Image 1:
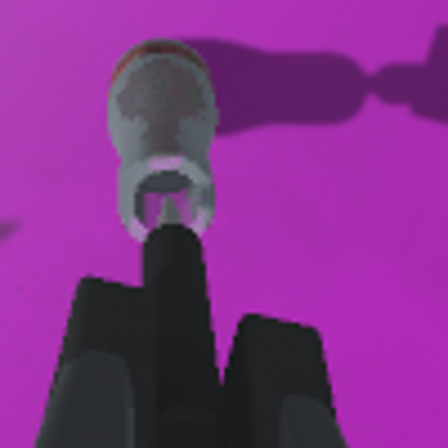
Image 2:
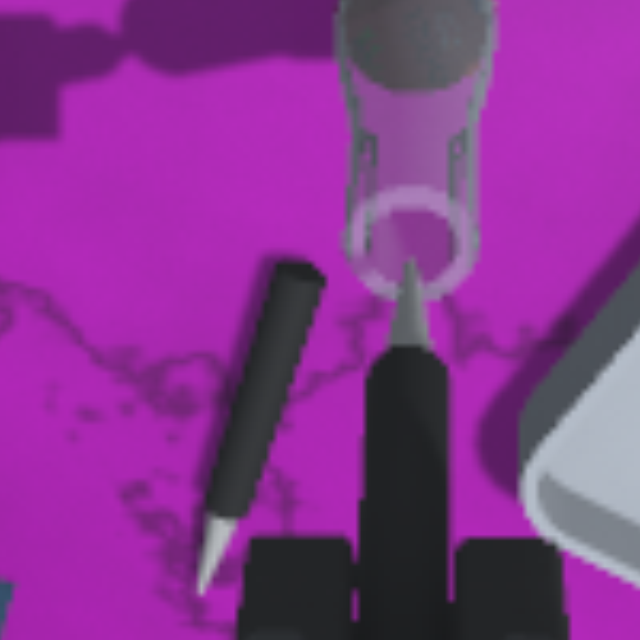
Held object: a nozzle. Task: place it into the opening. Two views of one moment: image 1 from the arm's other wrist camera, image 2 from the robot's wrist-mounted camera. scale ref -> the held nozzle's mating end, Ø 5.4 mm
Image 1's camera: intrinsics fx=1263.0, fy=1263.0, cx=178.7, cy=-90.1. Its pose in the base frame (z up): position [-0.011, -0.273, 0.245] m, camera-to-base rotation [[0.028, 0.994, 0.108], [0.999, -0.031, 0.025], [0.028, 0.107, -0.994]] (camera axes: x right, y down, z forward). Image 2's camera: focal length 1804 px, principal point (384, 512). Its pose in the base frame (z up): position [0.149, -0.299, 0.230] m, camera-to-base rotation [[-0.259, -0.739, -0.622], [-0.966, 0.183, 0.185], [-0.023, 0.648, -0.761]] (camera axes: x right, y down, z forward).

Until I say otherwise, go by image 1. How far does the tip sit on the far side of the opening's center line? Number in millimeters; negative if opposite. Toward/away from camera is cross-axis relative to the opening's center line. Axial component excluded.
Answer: -1
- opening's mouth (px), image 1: (167, 202)
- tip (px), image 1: (168, 199)
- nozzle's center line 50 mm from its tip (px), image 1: (178, 359)
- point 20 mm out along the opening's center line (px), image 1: (170, 255)
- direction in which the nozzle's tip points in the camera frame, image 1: [-0.03, -0.11, 0.99]
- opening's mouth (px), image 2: (410, 247)
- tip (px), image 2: (410, 261)
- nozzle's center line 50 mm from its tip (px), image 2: (403, 585)
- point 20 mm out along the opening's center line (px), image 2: (408, 357)
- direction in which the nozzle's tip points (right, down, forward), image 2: [0.02, -0.65, 0.76]
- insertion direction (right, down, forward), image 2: [0.02, -0.65, 0.76]
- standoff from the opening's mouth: 1 mm
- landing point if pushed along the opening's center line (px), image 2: (410, 255)
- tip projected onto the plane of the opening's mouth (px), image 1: (168, 196)
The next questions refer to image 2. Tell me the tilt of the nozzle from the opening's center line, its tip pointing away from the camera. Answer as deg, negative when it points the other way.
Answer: 0.0
